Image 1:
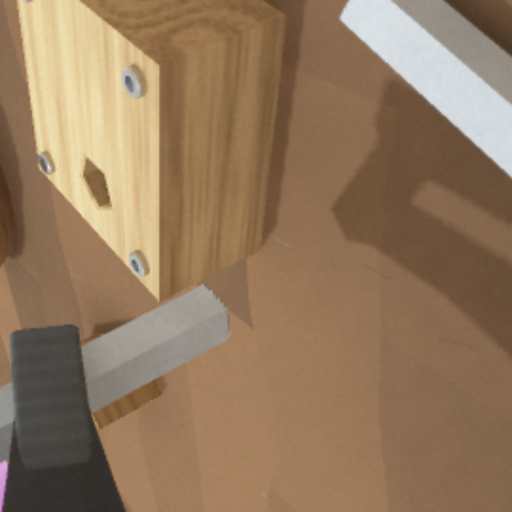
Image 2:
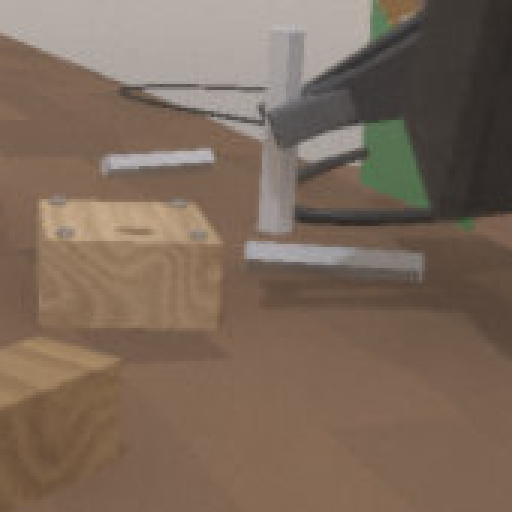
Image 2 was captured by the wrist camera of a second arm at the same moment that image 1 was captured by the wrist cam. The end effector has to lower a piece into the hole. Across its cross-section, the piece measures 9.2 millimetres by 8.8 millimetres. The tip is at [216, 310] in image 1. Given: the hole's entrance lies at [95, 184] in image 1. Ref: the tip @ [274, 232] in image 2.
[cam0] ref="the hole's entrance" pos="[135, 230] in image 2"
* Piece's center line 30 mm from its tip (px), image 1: [47, 399]
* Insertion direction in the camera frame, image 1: [0.84, -0.40, 0.37]
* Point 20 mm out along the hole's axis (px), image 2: [139, 154]
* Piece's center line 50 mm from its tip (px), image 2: [286, 42]
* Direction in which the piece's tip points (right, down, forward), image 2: [-0.03, 0.97, 0.24]
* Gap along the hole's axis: 0.2 mm
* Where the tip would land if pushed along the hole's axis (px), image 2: [274, 233]
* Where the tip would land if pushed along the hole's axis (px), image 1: [216, 310]

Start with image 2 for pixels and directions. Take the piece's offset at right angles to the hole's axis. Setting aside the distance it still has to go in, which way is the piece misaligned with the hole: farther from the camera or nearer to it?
Farther

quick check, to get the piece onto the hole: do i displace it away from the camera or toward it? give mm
toward the camera, 6.7 mm

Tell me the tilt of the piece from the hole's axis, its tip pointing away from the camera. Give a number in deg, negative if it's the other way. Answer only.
-0.5

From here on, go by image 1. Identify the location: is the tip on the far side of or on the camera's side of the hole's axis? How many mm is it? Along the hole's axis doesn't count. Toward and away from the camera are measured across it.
Camera's side, 24.1 mm
